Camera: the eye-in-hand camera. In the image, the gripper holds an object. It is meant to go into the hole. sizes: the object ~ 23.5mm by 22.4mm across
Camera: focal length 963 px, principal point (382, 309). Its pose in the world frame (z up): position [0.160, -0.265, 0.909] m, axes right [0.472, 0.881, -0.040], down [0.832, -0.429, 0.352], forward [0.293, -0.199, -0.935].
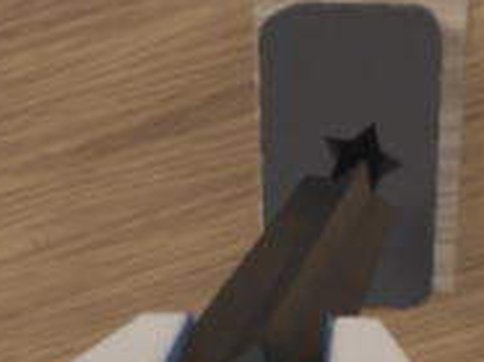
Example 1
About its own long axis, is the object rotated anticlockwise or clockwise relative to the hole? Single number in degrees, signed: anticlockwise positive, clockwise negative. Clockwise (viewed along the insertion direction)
-0.9
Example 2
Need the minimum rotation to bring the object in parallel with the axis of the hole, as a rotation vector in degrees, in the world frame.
[-6, 0, 0]
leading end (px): (348, 206)
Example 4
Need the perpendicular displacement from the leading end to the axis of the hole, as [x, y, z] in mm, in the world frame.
[-0.1, -0.2, 0.0]
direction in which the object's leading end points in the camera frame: [0.13, -0.40, 0.91]
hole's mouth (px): (360, 163)
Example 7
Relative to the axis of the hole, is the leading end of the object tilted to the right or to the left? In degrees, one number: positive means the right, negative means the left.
+5.4
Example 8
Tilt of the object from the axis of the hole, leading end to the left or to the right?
right
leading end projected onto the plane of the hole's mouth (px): (360, 163)
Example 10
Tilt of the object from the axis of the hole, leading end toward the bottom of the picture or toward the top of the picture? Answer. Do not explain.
up
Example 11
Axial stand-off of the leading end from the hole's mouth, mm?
Unclear from nearly end-on: roughly 38 to 67 mm. A look from the side would settle it.
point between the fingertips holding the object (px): (261, 355)
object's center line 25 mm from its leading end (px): (328, 242)
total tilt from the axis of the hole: 6.2°
